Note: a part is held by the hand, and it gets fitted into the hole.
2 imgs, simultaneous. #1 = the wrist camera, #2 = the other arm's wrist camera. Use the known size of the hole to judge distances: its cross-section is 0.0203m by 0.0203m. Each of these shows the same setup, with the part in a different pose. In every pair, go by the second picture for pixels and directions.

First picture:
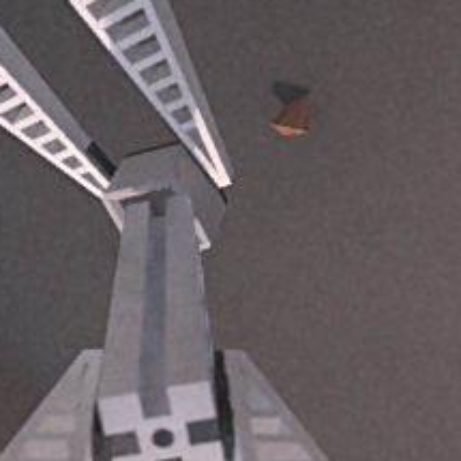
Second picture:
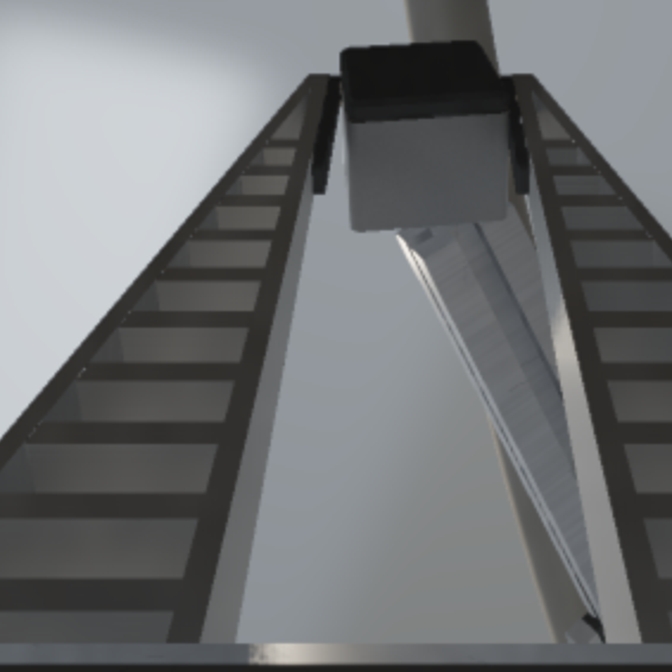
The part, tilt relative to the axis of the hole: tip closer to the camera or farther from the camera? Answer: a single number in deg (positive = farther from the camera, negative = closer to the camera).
9

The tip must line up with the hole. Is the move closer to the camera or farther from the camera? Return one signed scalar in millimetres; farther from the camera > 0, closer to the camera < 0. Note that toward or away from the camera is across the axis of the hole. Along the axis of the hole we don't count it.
0.0

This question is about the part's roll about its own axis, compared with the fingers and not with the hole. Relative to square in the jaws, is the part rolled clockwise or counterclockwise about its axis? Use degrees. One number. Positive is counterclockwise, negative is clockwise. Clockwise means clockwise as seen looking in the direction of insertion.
11

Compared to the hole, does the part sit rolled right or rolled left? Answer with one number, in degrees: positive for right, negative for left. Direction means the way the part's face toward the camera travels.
12

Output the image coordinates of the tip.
(451, 219)

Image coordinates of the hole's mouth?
(420, 187)

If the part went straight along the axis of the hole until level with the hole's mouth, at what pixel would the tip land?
(451, 186)

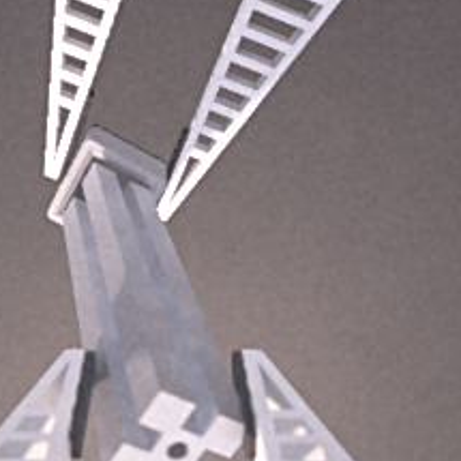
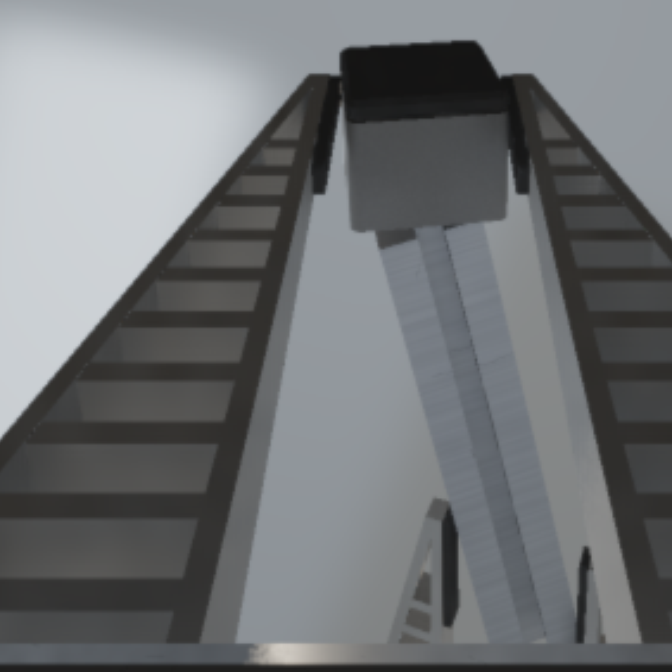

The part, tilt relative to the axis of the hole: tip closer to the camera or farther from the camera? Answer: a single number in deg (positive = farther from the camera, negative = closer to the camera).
-2

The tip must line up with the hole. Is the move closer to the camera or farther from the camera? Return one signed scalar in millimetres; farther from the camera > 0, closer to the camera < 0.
0.0

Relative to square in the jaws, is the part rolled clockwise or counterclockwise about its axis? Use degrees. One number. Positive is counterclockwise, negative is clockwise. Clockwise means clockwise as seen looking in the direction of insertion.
-32

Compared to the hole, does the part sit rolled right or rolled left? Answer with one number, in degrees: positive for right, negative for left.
2

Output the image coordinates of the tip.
(421, 207)

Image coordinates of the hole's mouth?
(420, 187)

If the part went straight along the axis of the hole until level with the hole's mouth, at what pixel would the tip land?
(421, 187)

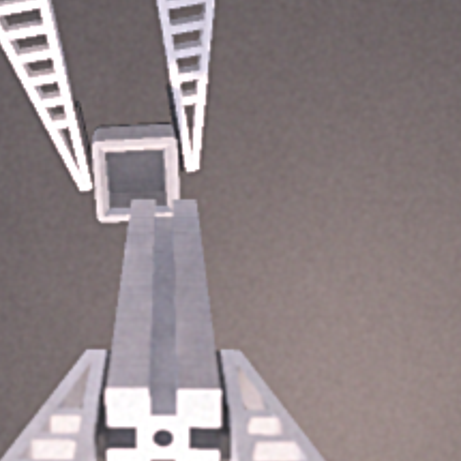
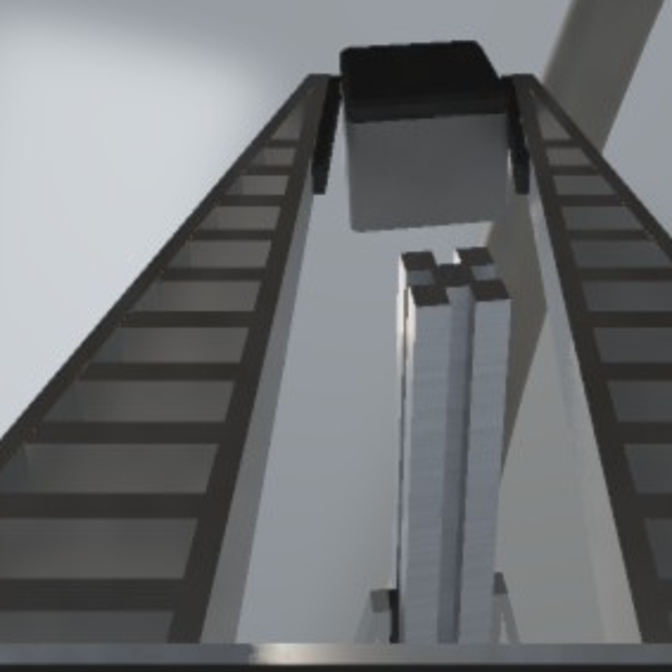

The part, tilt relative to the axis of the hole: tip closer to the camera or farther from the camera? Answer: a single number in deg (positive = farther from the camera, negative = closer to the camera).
1

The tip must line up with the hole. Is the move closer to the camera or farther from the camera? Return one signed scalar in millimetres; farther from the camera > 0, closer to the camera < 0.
-9.9

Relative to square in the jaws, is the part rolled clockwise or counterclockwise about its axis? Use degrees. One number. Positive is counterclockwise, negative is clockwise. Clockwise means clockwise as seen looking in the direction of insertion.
0

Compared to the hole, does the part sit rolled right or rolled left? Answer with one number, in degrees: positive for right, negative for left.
3

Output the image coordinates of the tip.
(452, 275)

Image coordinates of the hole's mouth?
(420, 187)

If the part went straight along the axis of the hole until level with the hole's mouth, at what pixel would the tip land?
(452, 162)

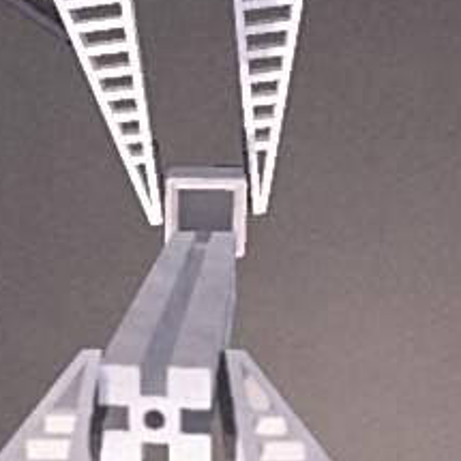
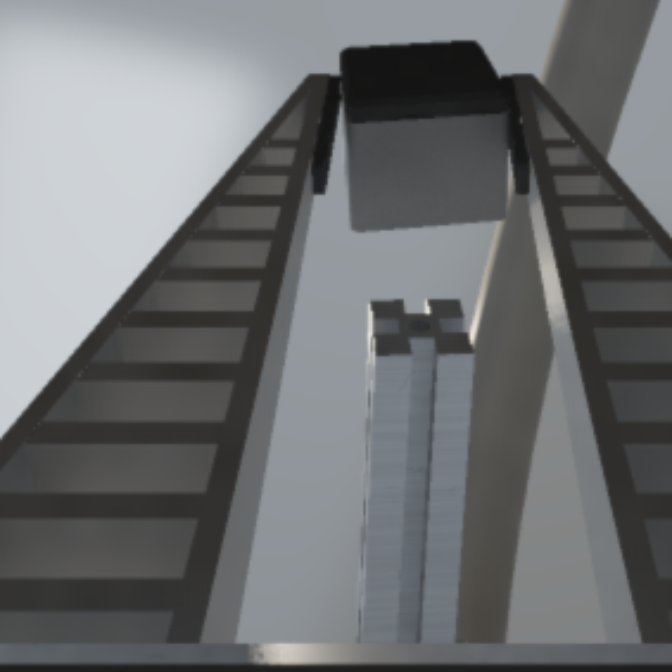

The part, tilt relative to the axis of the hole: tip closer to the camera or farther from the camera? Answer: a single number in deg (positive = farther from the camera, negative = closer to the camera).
5

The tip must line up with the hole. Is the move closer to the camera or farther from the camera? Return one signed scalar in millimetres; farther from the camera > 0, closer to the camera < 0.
-5.0

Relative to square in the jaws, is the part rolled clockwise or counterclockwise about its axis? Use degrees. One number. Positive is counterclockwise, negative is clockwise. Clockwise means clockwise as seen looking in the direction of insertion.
1

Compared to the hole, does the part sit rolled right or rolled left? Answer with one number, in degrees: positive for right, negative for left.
-2

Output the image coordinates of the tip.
(419, 325)

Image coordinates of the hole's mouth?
(420, 187)

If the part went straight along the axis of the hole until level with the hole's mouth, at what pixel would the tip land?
(417, 174)

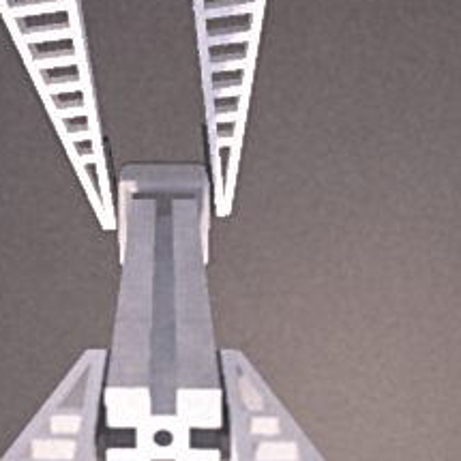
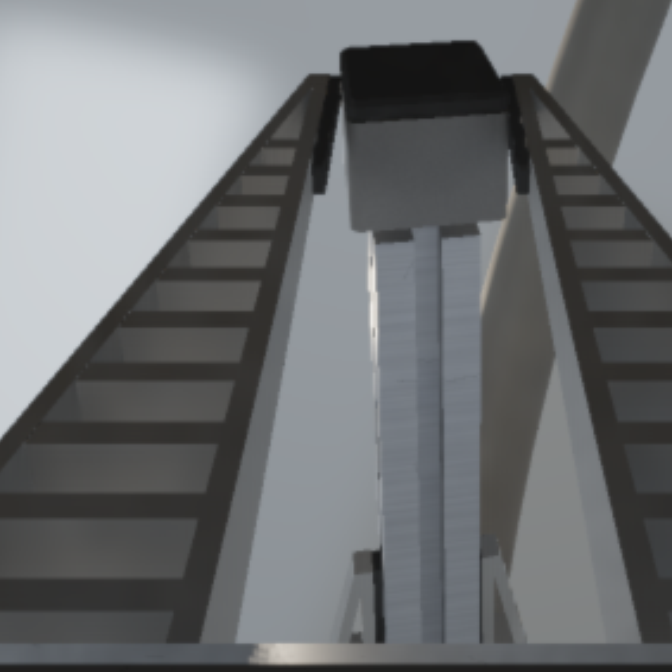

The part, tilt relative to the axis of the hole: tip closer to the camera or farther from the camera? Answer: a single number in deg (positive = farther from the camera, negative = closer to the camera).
0

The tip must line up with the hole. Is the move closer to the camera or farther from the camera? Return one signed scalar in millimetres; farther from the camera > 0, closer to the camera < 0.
0.0

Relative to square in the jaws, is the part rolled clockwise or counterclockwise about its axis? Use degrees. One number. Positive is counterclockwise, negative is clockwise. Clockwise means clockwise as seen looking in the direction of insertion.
0

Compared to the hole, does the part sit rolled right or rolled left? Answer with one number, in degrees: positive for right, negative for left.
0

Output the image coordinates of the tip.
(421, 211)

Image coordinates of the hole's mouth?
(420, 187)

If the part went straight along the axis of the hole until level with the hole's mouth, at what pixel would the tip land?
(420, 187)
